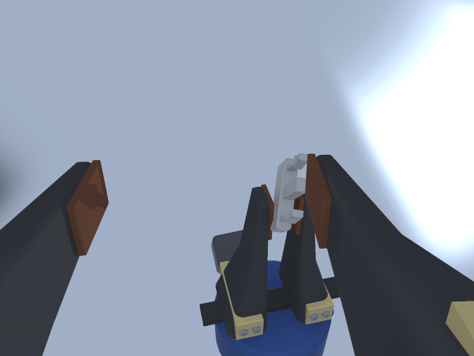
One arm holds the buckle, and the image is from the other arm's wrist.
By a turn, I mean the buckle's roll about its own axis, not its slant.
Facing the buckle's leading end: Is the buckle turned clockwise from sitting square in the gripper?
yes
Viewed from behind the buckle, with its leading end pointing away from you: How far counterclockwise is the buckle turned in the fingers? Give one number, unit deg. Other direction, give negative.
19
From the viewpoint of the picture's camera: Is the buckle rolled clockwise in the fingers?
yes
